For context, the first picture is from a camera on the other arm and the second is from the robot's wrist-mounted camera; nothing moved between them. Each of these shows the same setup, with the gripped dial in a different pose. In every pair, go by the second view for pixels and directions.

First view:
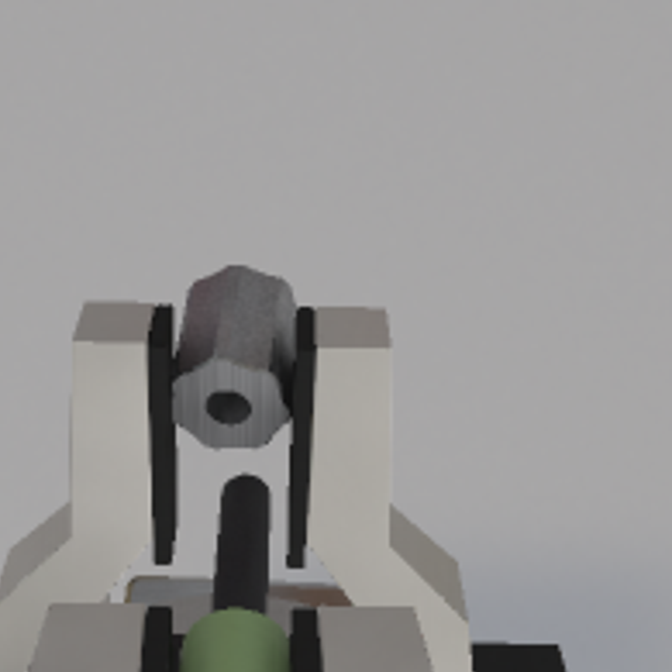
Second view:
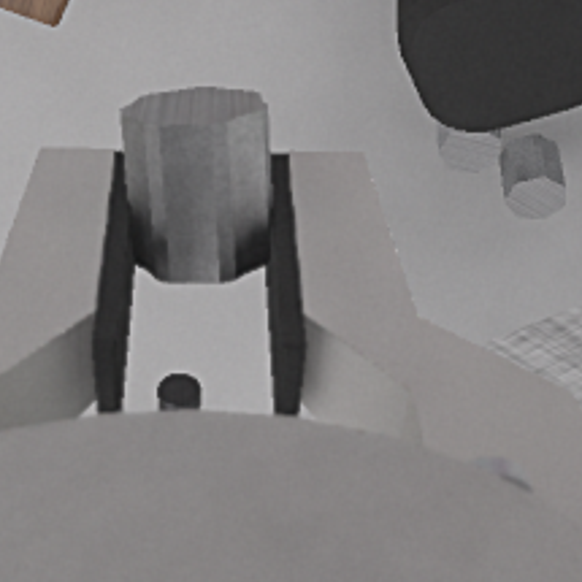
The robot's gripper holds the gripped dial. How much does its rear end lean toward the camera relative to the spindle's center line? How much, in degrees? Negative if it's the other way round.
-18
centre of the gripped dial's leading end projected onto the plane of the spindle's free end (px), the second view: (202, 391)
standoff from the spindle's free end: 21.5 mm

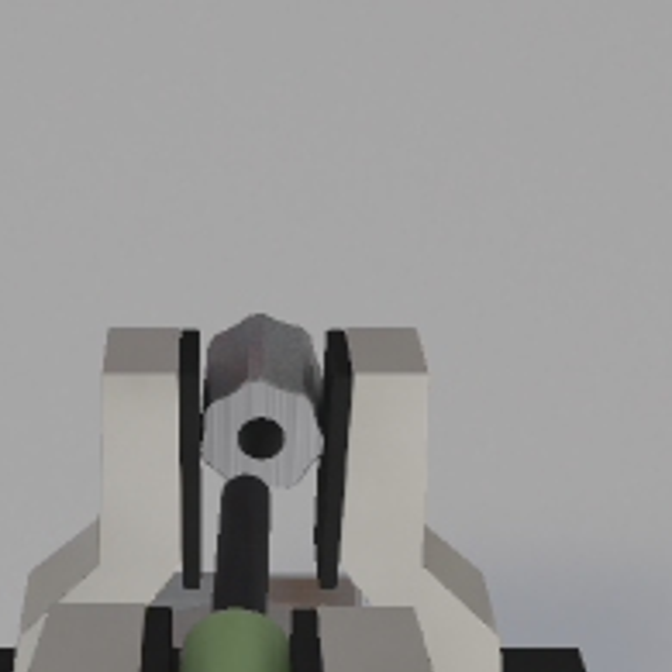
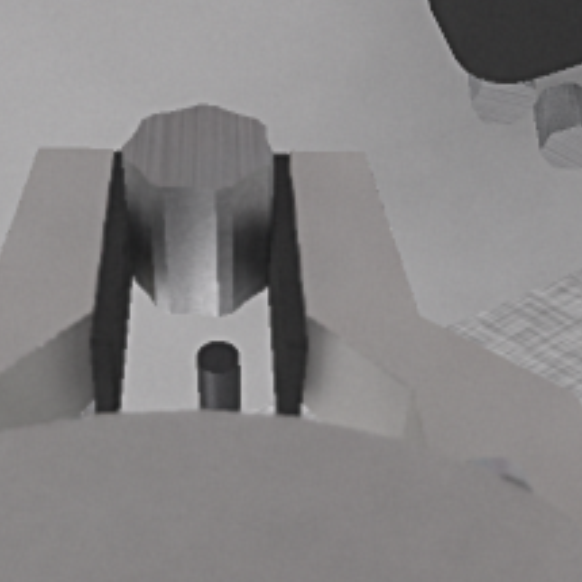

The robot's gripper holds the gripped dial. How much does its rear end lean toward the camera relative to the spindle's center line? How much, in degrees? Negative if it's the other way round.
-2
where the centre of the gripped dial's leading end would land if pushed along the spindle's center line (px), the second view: (206, 364)
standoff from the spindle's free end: 15.4 mm

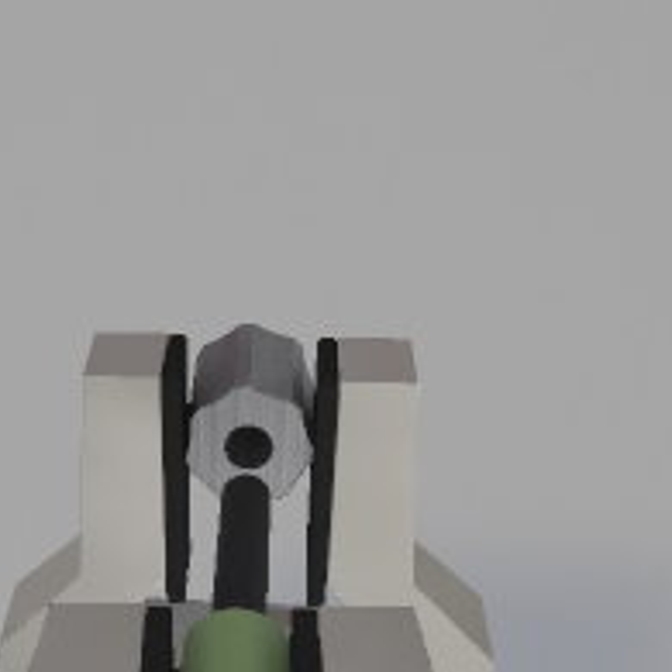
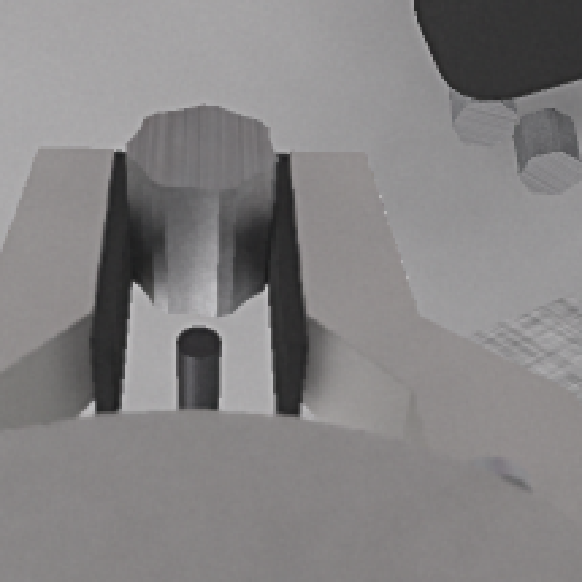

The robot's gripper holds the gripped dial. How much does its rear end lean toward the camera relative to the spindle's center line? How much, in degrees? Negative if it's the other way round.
0
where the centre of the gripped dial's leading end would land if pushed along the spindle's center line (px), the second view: (199, 341)
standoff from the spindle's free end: 11.0 mm

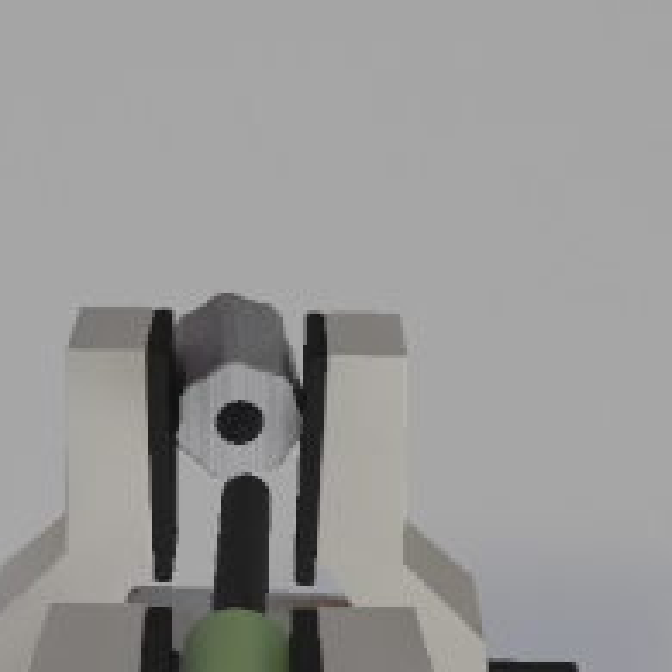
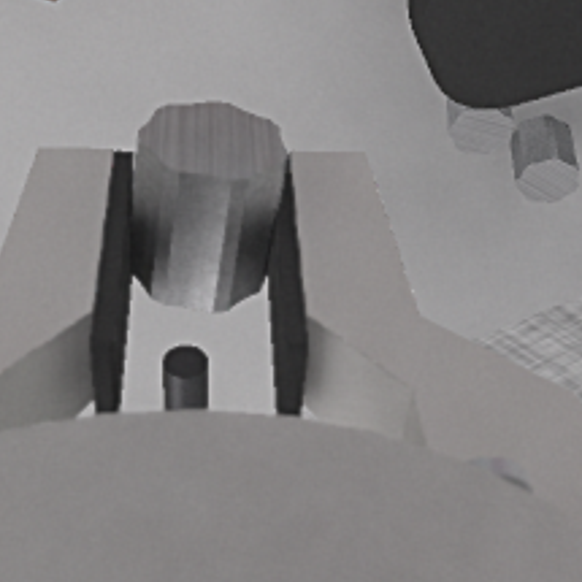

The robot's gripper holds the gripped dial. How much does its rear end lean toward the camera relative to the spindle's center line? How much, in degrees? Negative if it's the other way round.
-3
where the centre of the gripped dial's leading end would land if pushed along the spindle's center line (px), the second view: (195, 344)
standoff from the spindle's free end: 11.7 mm

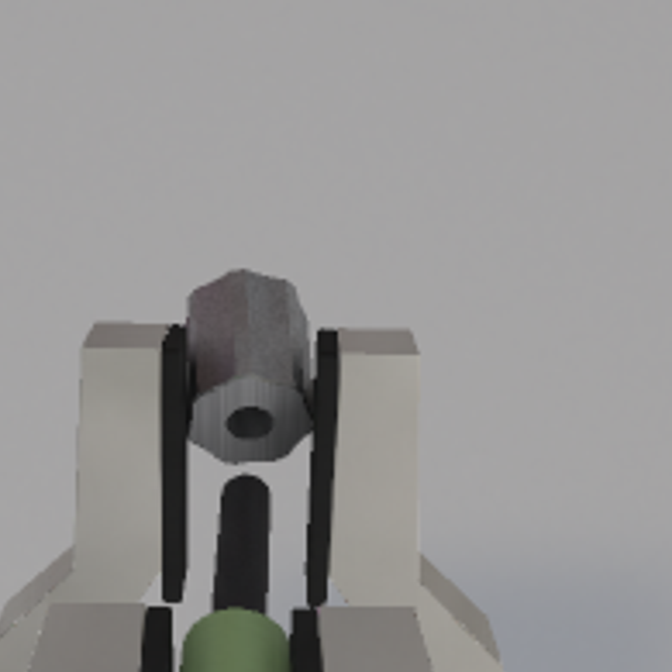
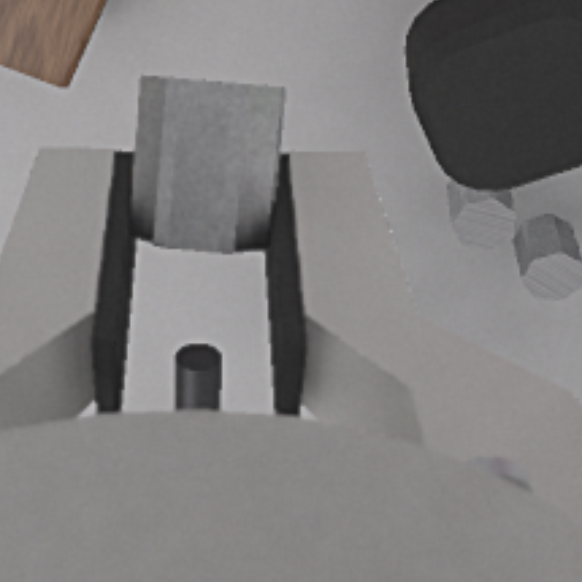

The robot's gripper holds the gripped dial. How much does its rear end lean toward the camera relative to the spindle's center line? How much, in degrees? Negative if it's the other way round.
-21
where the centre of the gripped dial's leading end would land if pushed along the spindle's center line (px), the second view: (198, 349)
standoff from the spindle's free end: 14.3 mm

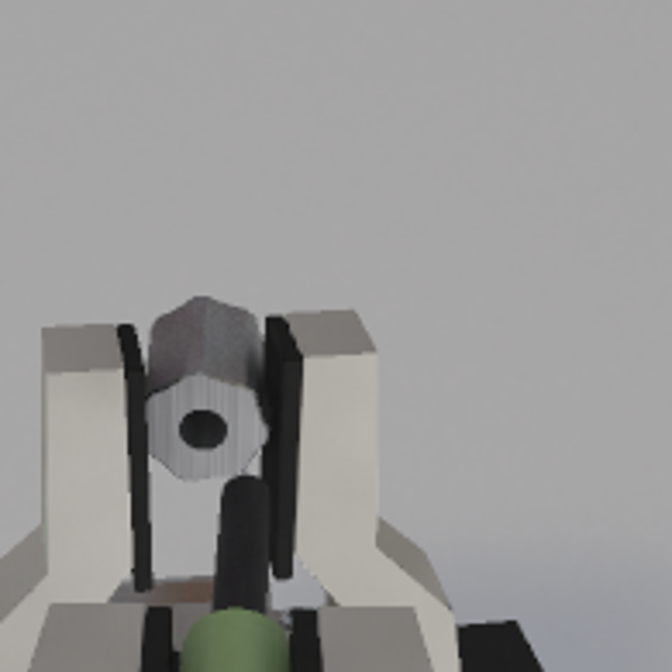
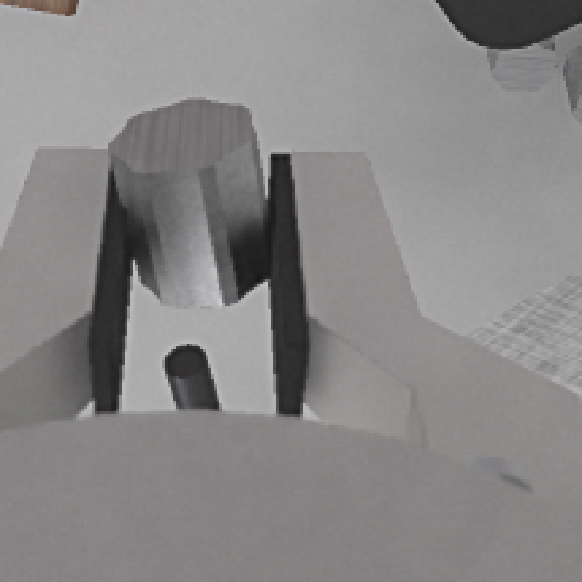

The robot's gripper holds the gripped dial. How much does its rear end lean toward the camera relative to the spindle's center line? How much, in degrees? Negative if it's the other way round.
-6
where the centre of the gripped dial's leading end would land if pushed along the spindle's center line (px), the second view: (229, 351)
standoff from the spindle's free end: 13.6 mm
